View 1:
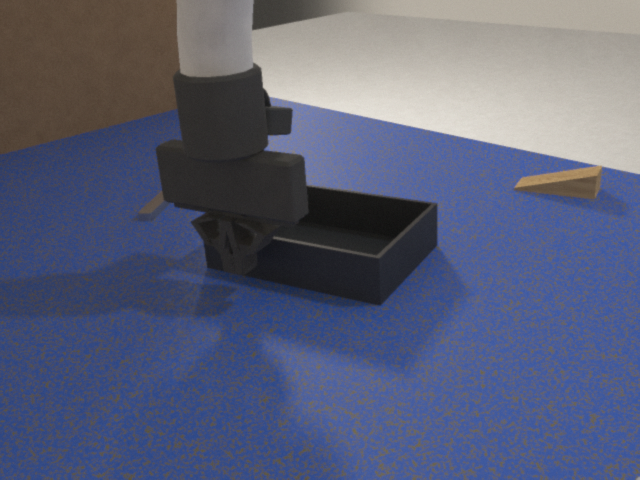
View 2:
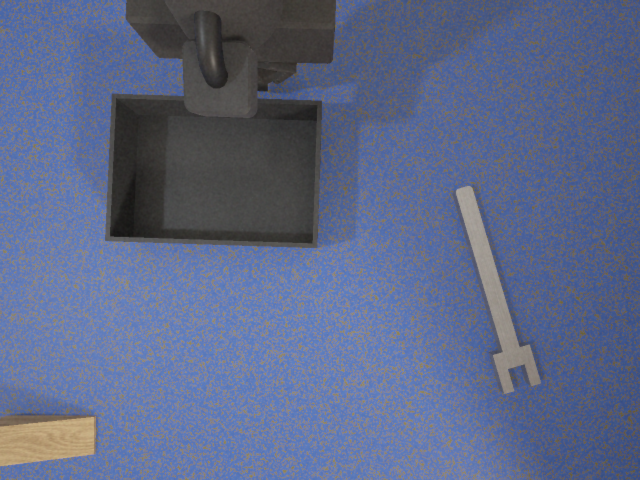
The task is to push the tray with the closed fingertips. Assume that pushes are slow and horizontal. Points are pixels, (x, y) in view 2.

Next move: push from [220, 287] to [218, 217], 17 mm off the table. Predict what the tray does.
It slides along with almost no turn.
